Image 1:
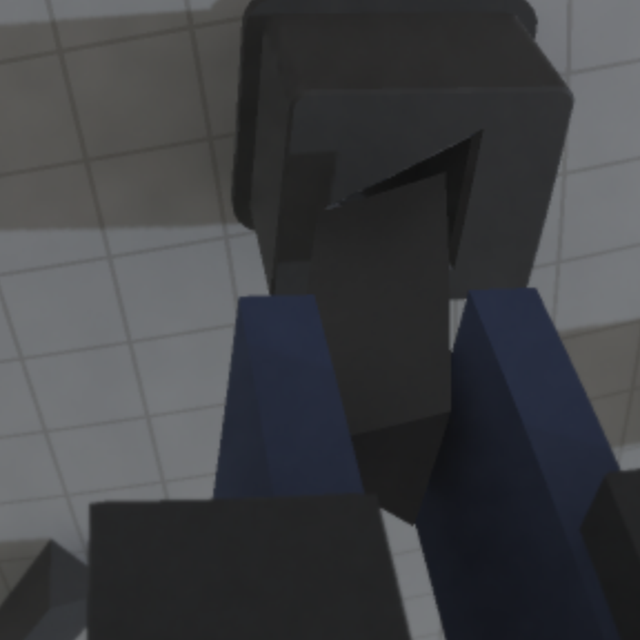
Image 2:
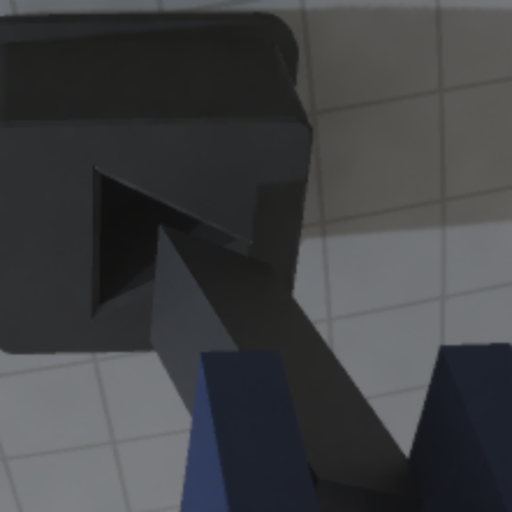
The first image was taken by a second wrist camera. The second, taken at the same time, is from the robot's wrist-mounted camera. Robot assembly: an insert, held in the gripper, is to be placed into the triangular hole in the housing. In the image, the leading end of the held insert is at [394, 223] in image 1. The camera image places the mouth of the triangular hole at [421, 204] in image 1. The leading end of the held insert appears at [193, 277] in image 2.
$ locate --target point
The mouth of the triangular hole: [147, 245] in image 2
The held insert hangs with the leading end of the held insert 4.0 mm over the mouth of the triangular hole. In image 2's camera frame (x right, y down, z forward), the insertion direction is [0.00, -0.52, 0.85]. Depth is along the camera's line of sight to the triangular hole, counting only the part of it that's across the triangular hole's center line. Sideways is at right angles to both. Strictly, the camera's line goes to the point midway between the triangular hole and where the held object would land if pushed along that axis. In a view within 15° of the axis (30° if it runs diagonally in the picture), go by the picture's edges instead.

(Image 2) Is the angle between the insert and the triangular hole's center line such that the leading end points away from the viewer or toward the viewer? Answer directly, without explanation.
toward
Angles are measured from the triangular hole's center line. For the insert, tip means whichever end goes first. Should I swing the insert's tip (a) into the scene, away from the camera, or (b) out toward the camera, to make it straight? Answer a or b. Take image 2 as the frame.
a
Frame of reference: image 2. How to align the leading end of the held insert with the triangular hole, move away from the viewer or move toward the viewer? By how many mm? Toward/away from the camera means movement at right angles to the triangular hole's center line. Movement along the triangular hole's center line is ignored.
1.5 mm toward
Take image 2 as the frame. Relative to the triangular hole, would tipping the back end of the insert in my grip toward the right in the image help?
No
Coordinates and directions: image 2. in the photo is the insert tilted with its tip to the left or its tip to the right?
left
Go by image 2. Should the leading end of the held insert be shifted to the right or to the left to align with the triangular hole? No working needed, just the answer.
left
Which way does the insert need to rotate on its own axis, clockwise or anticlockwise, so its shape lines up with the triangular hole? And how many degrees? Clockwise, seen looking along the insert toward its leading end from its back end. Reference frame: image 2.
1° anticlockwise
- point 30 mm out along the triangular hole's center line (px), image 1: [509, 421]
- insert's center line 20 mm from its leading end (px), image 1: [388, 363]
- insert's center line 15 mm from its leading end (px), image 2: [260, 383]
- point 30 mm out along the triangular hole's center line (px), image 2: [181, 482]
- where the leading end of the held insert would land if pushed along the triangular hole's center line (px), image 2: [188, 251]
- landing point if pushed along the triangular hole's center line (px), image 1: [385, 199]
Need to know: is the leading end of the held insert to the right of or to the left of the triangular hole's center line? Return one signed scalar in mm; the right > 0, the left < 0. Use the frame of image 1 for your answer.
-3.2
